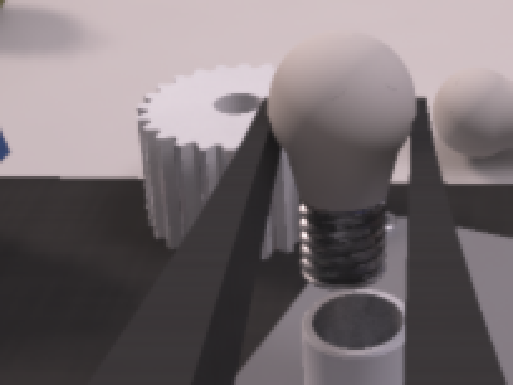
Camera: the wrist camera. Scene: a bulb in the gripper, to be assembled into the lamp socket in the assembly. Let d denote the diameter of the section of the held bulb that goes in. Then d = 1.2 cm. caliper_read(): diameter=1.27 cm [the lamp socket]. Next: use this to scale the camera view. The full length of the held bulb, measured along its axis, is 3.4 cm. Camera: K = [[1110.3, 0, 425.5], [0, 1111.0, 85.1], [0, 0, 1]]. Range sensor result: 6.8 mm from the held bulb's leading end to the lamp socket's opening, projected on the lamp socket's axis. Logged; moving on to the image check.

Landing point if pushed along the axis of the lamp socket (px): [344, 311]
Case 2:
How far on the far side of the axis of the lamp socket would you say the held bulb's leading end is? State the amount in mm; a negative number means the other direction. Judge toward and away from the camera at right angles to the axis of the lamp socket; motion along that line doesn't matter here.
2.2
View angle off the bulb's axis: 61°
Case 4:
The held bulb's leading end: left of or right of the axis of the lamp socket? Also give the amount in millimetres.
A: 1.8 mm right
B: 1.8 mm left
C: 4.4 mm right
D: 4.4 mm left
B
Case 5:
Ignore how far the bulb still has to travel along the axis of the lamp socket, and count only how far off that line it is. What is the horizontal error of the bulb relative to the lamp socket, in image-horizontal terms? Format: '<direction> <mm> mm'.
left 1.8 mm
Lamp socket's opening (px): [357, 320]
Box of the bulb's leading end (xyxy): [301, 251, 385, 292]
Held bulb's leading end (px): [343, 271]
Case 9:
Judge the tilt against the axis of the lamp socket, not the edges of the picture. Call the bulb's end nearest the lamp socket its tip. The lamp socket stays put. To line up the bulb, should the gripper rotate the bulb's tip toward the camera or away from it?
Rotate the tip 5° away from the camera.
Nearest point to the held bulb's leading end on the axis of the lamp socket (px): [356, 279]
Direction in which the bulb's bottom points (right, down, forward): [-0.02, 0.94, 0.34]
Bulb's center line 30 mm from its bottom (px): [342, 64]
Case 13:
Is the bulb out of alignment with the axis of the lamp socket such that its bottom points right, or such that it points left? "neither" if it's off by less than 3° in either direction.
neither
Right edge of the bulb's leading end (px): [385, 270]
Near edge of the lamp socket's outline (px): [358, 349]
